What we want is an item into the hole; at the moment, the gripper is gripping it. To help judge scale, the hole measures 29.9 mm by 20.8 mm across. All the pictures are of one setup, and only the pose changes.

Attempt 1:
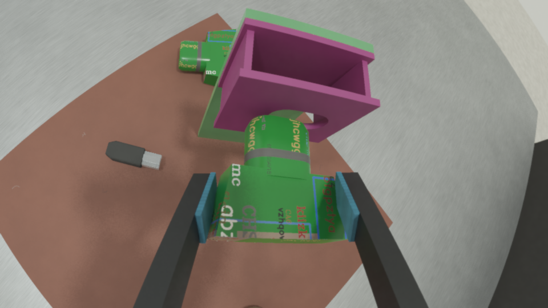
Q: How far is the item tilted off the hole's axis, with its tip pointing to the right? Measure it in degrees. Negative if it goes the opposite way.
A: -3

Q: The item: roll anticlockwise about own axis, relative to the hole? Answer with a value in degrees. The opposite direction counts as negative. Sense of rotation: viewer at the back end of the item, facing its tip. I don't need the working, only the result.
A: -4

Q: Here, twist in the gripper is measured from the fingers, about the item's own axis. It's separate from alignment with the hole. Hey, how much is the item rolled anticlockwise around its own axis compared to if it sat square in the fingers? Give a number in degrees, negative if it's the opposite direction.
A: -23

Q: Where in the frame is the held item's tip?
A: [276, 125]

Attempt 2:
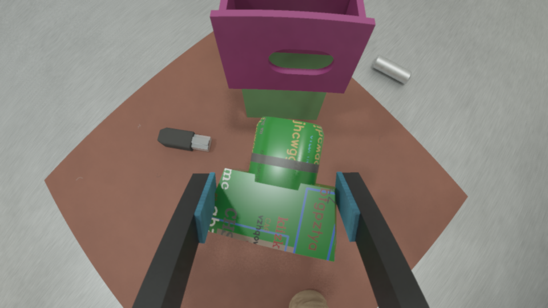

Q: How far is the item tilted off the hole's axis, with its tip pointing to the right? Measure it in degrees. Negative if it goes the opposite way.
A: 9

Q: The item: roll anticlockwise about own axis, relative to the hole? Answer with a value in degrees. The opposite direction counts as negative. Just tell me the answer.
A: 12

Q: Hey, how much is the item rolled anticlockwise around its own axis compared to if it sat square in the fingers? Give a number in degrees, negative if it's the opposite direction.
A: 14

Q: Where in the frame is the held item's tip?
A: [292, 122]

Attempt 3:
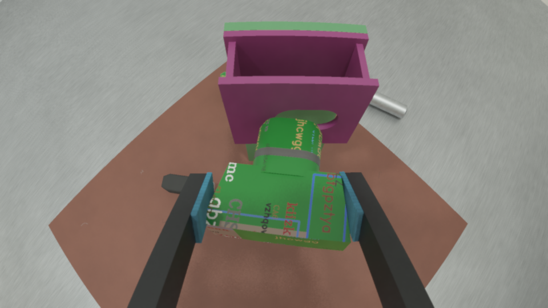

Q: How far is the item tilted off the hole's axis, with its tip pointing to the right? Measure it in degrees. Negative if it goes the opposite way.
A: 8

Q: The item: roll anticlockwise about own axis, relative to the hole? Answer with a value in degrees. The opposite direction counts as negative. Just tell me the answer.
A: 6

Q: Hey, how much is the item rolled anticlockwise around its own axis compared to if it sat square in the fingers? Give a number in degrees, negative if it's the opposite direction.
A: 5

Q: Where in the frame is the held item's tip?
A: [291, 128]

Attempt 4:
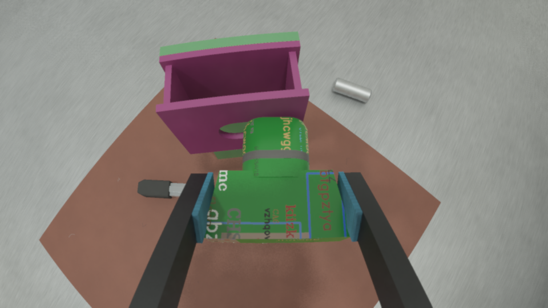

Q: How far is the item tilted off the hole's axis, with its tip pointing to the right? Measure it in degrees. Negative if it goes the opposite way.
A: 6

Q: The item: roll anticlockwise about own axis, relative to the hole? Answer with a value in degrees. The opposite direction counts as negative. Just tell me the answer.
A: 0

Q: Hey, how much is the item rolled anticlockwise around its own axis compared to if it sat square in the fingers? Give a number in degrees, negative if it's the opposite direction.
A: 0

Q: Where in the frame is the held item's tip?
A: [275, 125]

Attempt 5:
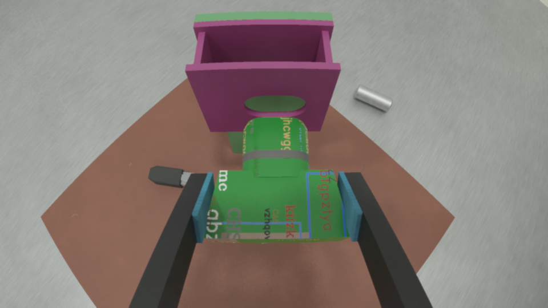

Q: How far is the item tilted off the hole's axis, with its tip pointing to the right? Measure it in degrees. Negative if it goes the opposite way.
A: 0

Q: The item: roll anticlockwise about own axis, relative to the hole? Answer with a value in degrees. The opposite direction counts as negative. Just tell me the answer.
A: 0

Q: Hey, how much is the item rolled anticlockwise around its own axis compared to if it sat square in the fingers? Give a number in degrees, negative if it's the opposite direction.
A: 0

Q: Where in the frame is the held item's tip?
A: [275, 125]

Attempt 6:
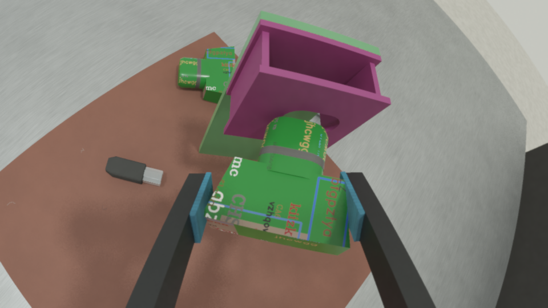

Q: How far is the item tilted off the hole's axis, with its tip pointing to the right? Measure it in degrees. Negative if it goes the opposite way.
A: 12

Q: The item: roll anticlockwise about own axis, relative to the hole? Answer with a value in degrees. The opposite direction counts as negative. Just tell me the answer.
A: 21

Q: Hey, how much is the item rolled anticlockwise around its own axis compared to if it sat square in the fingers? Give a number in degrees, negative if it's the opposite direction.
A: -1

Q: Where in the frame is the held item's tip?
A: [298, 129]
